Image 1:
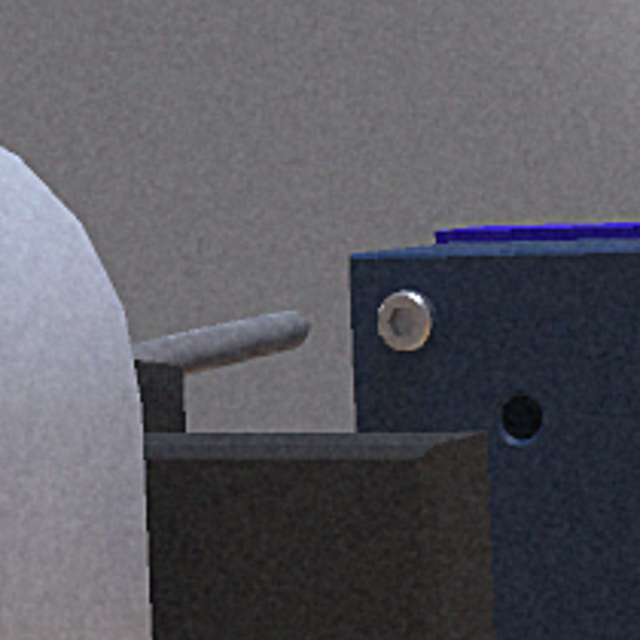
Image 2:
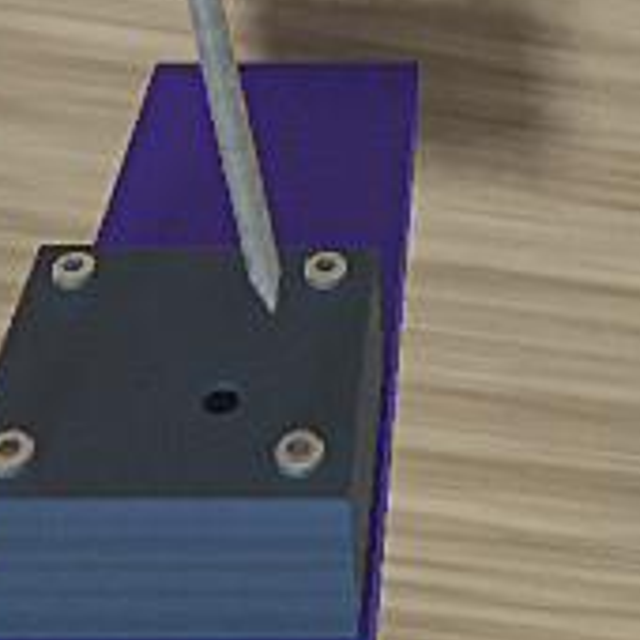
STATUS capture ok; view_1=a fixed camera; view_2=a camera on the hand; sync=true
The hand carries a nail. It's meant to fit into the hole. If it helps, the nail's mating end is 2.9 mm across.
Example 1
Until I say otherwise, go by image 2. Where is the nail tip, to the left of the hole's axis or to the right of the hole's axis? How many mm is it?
Right, 5.9 mm

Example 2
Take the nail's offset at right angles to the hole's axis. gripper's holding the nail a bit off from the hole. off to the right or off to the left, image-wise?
to the right

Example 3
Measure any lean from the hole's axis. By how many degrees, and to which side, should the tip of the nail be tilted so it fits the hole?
5.8° to the left

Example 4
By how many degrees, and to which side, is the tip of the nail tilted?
5.8° to the right

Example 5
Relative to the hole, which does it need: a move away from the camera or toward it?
away

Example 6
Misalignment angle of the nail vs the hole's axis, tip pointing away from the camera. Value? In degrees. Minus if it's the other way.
-2.2
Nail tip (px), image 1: (309,325)
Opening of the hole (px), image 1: (519,418)
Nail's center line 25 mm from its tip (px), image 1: (181,354)
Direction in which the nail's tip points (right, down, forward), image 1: [0.23, -0.06, 0.97]
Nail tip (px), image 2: (272,309)
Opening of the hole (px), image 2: (220,398)
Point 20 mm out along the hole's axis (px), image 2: (204,250)
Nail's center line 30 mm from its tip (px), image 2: (213,42)
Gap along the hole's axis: 20.6 mm
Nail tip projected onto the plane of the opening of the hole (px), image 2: (286,466)
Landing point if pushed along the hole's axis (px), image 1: (424,307)
